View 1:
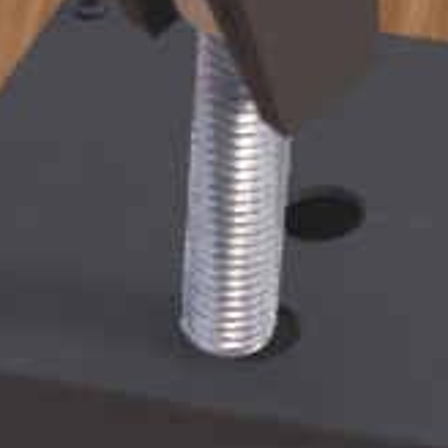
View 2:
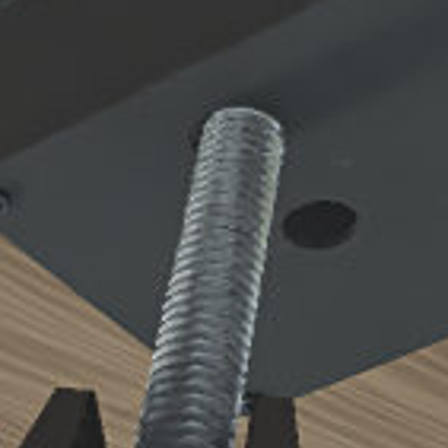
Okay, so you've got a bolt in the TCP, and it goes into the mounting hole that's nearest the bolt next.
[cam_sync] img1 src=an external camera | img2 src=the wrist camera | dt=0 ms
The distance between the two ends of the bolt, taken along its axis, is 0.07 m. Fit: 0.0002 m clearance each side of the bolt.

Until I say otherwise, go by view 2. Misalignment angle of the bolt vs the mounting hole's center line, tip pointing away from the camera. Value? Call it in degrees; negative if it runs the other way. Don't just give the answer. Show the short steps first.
If it were straight, the bolt would be seen about 47° from end-on
It's seen about 48° from end-on
Its back end leans 48 - 47 = 1° farther from the camera, so its tip points closer to the camera
Answer: -1
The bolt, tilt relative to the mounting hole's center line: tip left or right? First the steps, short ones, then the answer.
Tip at [245, 132]
30 mm back along its center line: [211, 301]
If it were straight, that would be at [257, 300]
The difference has a component of 45.7 px left
At about 7.78 px/mm, that's 45.7 / 7.78 = 5.9 mm
Its back end leans asin(5.9 / 30) = 11° that way, so its tip points right
Answer: right
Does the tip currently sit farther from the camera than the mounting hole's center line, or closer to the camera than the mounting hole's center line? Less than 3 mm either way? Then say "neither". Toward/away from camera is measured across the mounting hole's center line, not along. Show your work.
View 2: tip at [245, 132], mounting hole at [231, 137]
View 1: tip at [228, 324], mounting hole at [253, 330]
Let g be the gap along the axis, d the offset away from view 2's camera, and s the offset to the right in view 2
s ≈ 2.0 mm
In view 2 it looks -0.7 mm out along the axis: 0.73 g + 0.68 d = -0.7
In view 1 it looks -3.1 mm across the axis (right is positive): 0.82 d - 0.57 s = -3.1
Solving: g = 1.3 mm, d = -2.4 mm
Answer: neither
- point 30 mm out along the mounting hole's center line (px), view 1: [233, 143]
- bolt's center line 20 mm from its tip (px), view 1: [235, 216]
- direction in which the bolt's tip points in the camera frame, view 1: [-0.11, 0.71, 0.69]
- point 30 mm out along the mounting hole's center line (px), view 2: [242, 304]
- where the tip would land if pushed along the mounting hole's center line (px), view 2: [244, 126]
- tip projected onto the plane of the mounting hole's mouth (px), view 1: [229, 331]
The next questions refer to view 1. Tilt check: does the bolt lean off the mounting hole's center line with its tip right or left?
left
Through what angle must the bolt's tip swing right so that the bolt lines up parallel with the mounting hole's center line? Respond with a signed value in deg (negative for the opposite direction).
+7
